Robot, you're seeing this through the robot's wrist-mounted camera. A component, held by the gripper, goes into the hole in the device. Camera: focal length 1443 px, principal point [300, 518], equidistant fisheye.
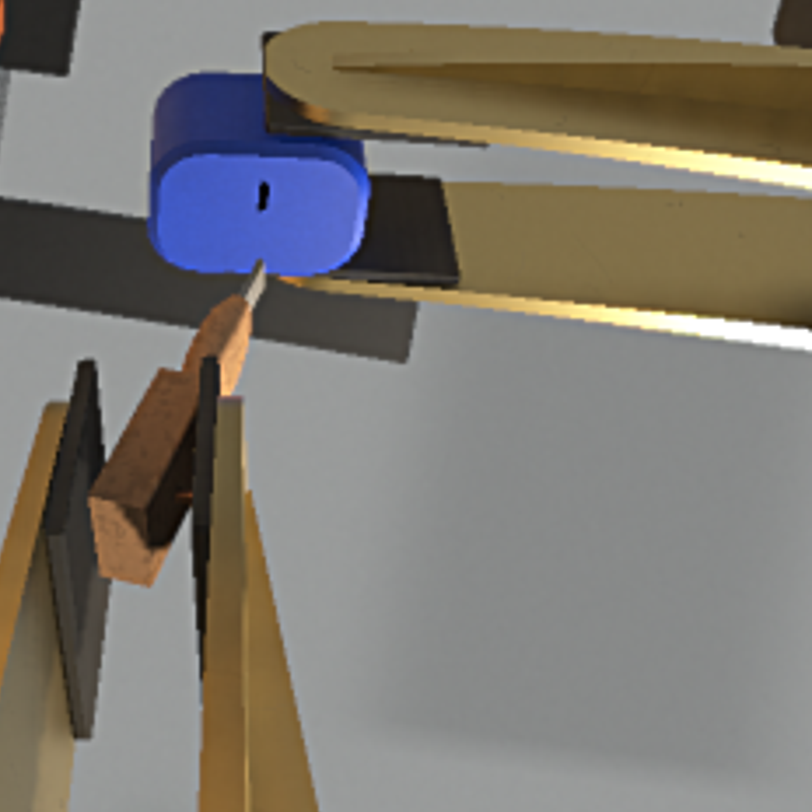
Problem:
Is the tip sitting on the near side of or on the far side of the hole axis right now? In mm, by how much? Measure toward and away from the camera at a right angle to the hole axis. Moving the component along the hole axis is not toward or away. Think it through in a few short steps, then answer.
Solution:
Tip at [262, 273], hole at [263, 196]
Gap along the axis ≈ 19.9 mm
Pushed straight in, it lands at [257, 162]
Its miss has a component of 34.5 px to the near side
Scale that way ≈ 6.92 px/mm
Offset = 34.5 / 6.92 = 5.0 mm
=> near side, 5.0 mm
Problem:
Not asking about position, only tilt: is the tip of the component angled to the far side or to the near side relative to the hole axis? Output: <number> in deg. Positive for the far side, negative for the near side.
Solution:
4
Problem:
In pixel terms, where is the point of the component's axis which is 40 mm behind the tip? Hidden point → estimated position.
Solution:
[120, 541]
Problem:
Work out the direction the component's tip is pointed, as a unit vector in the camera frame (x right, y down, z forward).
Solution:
[0.28, -0.69, 0.67]
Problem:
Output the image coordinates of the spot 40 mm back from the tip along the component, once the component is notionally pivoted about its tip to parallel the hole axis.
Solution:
[275, 576]
